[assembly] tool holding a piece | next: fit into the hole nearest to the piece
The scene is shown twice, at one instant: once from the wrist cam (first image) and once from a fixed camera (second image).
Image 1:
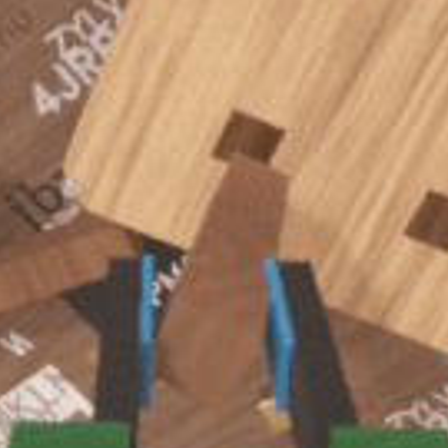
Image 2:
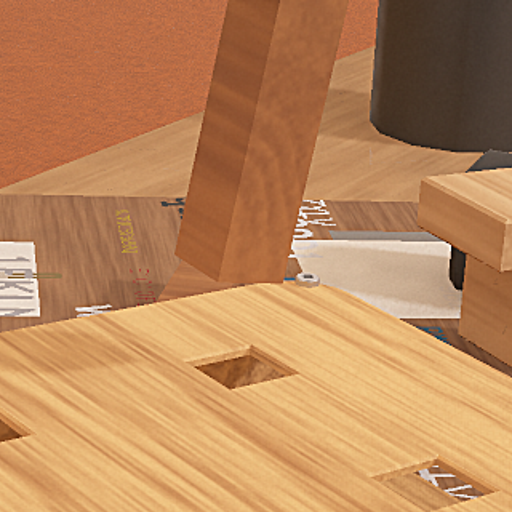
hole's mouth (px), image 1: (248, 145)
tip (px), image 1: (249, 189)
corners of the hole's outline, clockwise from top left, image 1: (233, 109), (287, 131), (262, 180), (210, 158)
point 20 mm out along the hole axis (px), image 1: (251, 171)
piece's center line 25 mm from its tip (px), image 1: (240, 220)
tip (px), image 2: (228, 269)
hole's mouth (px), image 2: (240, 366)
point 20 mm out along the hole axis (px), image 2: (245, 282)
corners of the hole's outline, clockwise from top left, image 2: (184, 359), (250, 345), (296, 372), (230, 388)
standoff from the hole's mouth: 21.7 mm
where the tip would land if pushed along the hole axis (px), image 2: (223, 360)
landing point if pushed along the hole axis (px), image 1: (246, 159)
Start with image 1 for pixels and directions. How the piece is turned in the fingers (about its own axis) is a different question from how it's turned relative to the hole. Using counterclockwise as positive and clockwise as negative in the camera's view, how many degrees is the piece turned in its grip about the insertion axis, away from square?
-23°
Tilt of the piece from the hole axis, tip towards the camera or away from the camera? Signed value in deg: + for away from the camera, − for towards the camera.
7
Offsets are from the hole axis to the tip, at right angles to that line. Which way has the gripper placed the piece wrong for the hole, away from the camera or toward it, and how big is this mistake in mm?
Away from the camera, 4.7 mm.
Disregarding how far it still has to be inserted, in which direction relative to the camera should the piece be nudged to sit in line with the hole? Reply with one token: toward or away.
toward
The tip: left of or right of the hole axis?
left
